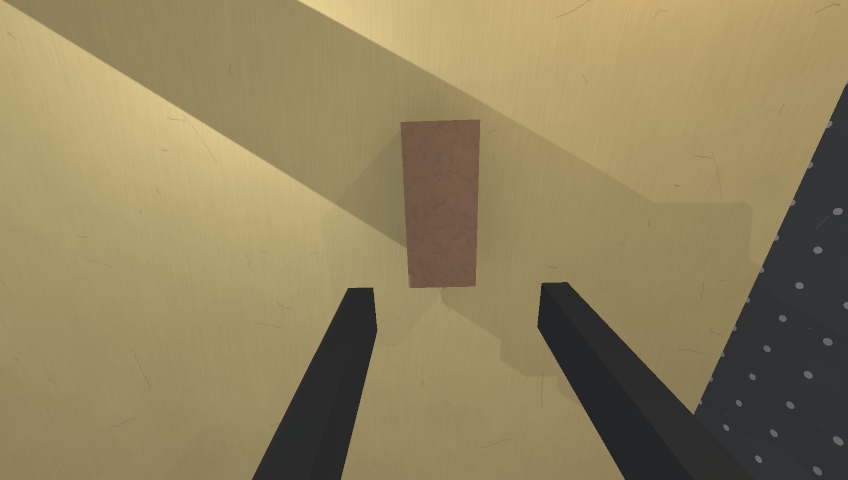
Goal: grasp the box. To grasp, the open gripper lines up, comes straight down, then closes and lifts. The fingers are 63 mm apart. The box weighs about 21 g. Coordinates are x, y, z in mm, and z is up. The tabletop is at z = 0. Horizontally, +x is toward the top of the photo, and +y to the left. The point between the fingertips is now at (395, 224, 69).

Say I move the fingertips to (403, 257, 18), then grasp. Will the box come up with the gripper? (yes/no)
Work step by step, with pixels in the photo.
Open fingertips: (327, 245) and (444, 242)
Their height above the table: 18 mm
Way in: a finger hits the box at (464, 267).
Answer: no

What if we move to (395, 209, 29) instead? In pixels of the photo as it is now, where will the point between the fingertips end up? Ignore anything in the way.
(479, 265)

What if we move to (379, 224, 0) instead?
(445, 271)

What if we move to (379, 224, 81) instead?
(458, 362)

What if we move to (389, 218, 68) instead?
(471, 321)

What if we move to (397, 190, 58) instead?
(534, 289)

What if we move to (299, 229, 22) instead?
(435, 400)

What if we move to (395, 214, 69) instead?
(481, 306)

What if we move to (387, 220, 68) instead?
(465, 324)
